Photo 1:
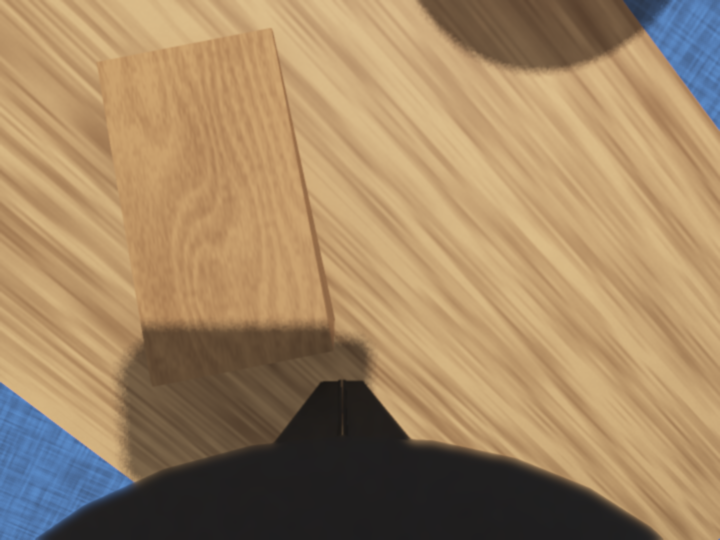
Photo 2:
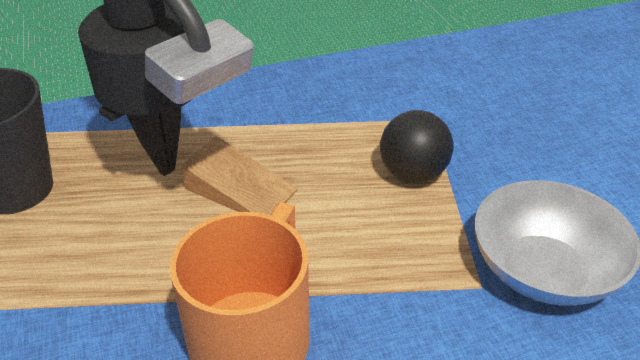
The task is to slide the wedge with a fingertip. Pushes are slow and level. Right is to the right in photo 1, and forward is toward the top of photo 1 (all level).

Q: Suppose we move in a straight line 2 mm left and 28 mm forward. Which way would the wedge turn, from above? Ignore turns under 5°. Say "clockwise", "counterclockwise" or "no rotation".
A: counterclockwise

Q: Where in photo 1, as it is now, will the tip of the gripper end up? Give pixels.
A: (334, 296)

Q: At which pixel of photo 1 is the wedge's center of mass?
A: (229, 242)

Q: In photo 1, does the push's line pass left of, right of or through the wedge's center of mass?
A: Right of it

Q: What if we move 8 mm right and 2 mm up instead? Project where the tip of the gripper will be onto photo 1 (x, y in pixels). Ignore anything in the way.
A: (367, 388)
